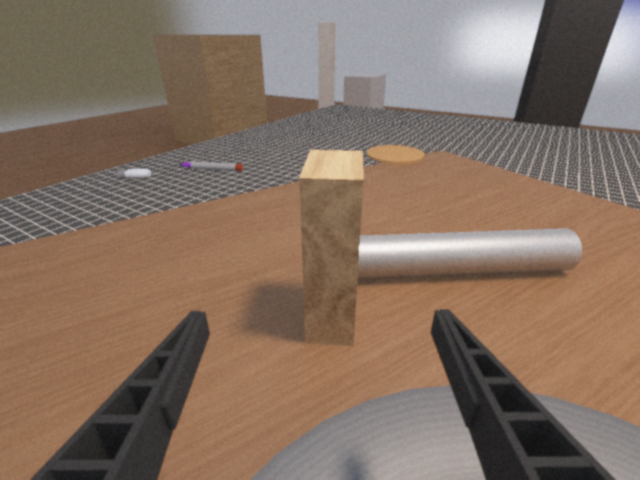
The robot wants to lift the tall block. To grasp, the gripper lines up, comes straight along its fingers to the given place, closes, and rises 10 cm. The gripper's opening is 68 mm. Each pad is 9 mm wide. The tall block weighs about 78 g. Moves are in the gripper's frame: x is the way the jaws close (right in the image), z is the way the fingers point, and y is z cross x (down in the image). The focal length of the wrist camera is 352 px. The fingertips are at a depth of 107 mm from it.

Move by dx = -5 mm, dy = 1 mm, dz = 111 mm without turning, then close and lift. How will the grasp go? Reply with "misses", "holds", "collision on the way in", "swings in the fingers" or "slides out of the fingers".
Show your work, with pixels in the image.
Open fingertips: [251, 188] and [368, 187]
Their height above the table: 81 mm
Way in: clear.
The fingers overlap it by 44 mm from their tips.
Width at the pads: 30 mm
Once gripped, the pads press on it about 5° from head-on.
Weight: about 78 g
Center of mass: [332, 251]
The pads can hold that.
Answer: holds
